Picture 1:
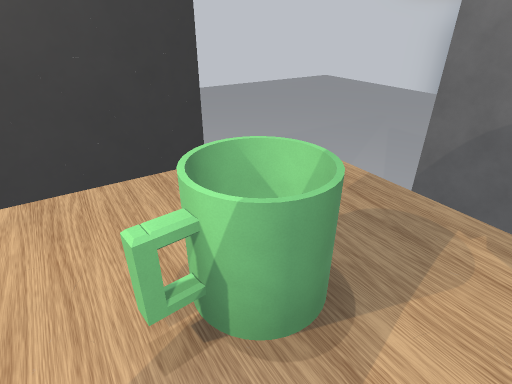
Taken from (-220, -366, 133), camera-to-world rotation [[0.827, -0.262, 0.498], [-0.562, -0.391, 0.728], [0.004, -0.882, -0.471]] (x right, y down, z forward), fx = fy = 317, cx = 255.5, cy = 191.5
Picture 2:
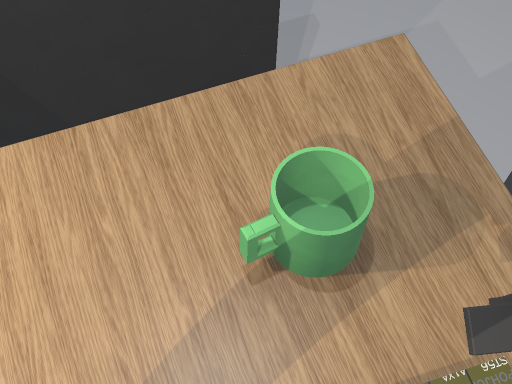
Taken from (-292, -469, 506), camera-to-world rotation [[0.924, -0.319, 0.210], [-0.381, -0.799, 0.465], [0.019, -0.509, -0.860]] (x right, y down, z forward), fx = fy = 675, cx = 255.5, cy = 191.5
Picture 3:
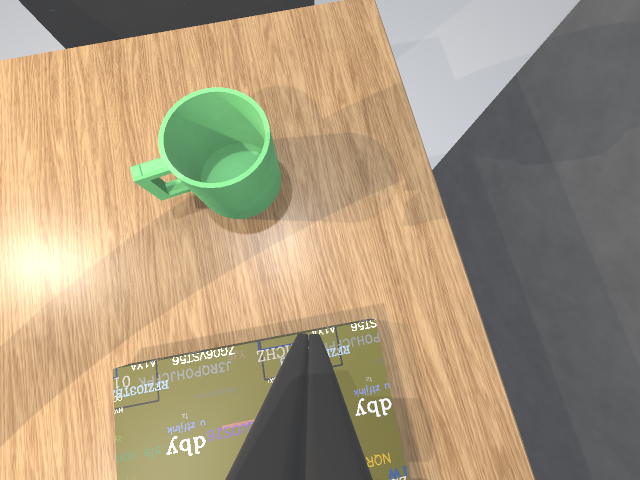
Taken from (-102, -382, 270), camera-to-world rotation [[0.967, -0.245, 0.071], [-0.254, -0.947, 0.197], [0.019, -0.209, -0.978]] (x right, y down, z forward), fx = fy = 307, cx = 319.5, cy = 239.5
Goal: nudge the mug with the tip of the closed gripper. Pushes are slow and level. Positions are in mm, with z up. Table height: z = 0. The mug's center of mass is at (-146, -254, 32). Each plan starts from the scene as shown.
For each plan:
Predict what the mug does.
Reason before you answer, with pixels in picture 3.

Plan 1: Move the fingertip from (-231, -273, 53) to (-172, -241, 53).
Center of mass: (224, 166)
Path: (107, 202) to (180, 147)
Looking along the push, its line passes 23 mm left of the center of mass.
Pushing on the left turns it clockwise.
Answer: It slides, and turns clockwise by about 20° (seen from above).

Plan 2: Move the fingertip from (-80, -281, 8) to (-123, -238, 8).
Center of mass: (224, 166)
Path: (310, 188) to (252, 157)
Looking along the push, its line passes 27 mm right of the center of mass.
Pushing on the right turns it counterclockwise.
Answer: It slides, and turns counterclockwise by about 15° (seen from above).
